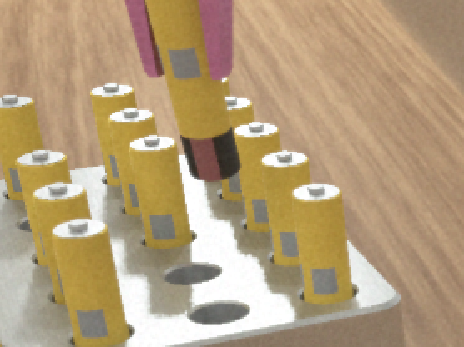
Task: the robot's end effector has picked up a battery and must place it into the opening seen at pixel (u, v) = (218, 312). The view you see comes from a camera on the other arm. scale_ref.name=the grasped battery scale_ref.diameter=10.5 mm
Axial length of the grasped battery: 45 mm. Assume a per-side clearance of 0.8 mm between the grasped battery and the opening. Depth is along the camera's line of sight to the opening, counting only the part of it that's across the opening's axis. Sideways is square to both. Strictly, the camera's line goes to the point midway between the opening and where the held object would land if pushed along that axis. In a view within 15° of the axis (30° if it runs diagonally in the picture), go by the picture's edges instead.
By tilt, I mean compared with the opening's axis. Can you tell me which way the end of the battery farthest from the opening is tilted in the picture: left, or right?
Left
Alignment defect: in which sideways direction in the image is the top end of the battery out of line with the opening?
Left
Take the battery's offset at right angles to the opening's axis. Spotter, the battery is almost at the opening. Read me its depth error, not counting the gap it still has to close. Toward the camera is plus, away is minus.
-9.3 mm
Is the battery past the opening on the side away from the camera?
Yes
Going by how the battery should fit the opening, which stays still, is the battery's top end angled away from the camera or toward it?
The top end is angled 6 degrees toward the camera.
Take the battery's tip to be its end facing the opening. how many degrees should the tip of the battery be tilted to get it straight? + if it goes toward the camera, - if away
+6°
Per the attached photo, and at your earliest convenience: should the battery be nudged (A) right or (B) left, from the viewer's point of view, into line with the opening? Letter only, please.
B
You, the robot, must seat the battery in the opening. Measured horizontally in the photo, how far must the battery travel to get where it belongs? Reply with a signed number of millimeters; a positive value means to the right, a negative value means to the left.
-3.8 mm
